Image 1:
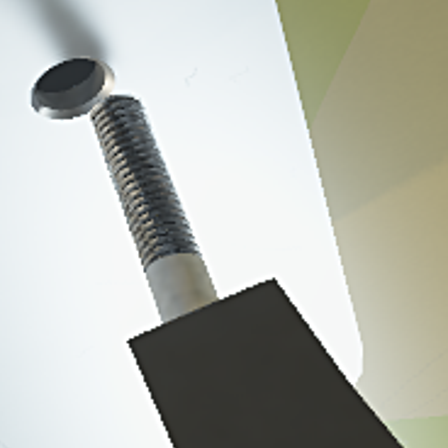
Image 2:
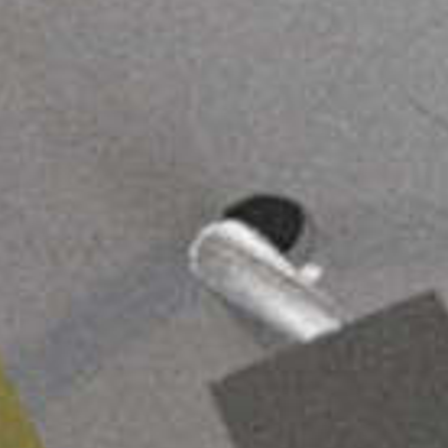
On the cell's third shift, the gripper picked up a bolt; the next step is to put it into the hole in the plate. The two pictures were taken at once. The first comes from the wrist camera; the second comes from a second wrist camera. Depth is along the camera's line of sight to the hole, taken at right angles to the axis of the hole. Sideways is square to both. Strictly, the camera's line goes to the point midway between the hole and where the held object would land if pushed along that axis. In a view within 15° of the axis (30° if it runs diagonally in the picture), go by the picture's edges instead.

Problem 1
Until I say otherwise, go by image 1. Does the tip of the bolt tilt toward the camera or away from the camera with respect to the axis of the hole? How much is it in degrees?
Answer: toward, 6 degrees
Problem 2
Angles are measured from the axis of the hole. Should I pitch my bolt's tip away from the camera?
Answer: Yes.
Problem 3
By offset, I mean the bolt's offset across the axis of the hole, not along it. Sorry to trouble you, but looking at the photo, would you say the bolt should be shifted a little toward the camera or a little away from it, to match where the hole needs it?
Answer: toward
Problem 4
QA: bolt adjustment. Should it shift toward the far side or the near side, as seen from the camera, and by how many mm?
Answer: Near side, 1.6 mm
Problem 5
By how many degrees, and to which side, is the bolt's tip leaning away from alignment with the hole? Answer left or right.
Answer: 6 degrees, right
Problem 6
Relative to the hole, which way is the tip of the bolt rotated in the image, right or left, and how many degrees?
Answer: Right, 6 degrees
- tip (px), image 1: (115, 108)
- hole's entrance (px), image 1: (72, 89)
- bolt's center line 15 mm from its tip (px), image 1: (183, 293)
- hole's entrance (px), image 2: (267, 245)
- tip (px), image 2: (227, 255)
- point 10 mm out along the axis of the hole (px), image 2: (337, 351)
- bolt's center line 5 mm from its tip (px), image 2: (265, 294)
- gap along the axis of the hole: 1.9 mm
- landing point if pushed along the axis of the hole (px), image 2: (217, 237)
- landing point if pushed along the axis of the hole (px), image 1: (106, 90)
